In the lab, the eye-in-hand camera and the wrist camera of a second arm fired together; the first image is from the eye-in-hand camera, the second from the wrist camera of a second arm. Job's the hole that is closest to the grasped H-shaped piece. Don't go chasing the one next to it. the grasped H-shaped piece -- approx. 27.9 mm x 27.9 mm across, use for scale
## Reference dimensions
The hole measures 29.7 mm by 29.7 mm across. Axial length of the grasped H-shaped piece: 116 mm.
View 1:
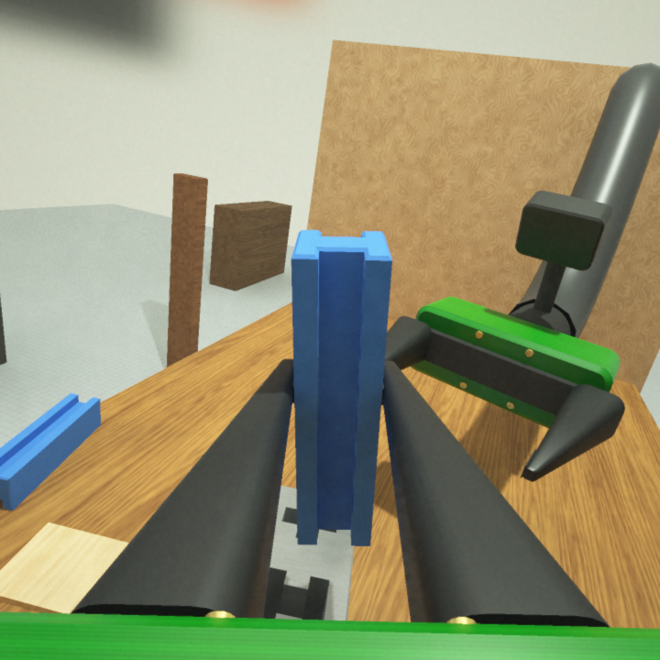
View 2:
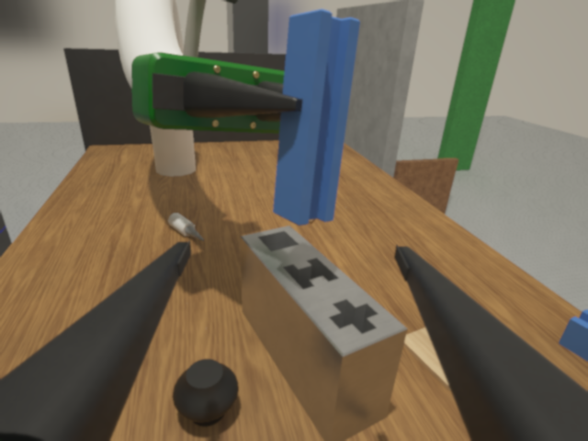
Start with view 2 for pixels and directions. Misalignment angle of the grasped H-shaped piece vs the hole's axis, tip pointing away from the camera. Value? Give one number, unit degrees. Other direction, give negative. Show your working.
If it were straight, the grasped H-shaped piece would be seen about 64° from end-on
It's seen about 73° from end-on
Its top leans 73 - 64 = 9° further from the camera, so its tip points nearer to the camera
=> -9
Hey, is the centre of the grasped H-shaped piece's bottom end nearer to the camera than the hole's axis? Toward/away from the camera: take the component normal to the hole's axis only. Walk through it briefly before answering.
View 2: tip at (302, 217), hole at (310, 272)
View 1: tip at (334, 518), hole at (292, 600)
Let g be the gap along the axis, d the offset away from view 2's camera, and s the offset to the right in view 2
s ≈ -7.9 mm
In view 2 it looks 34.6 mm out along the axis: 0.82 g + 0.57 d + 0.01 s = 34.6
In view 1 it looks 31.5 mm out along the axis: 0.64 g - 0.63 d + 0.45 s = 31.5
Solving: g = 47.5 mm, d = -7.4 mm
=> Yes
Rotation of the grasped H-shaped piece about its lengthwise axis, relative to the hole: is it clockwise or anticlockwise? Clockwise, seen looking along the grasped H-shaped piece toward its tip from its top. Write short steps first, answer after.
Across its tip, its midline runs from (286, 219) to (317, 215)
Matched to the hole, that would run from (285, 218) to (319, 216)
So it's rolled about 6° anticlockwise
=> Anticlockwise
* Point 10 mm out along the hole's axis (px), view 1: (295, 584)
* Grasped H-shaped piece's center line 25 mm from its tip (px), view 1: (335, 471)
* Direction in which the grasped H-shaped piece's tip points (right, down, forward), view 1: [-0.01, 0.89, 0.45]
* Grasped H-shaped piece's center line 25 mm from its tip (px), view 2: (306, 179)
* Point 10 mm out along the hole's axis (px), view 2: (311, 260)
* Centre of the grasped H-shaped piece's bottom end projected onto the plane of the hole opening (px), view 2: (298, 278)
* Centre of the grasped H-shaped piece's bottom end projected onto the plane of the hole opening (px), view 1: (317, 601)
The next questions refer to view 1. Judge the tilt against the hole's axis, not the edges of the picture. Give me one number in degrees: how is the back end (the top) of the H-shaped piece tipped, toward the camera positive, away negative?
+7°
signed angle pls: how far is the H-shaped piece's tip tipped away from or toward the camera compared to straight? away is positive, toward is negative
+7°
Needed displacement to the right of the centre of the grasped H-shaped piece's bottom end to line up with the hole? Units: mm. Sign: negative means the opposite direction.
-10.9
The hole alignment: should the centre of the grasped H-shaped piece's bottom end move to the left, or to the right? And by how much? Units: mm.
10.9 mm left
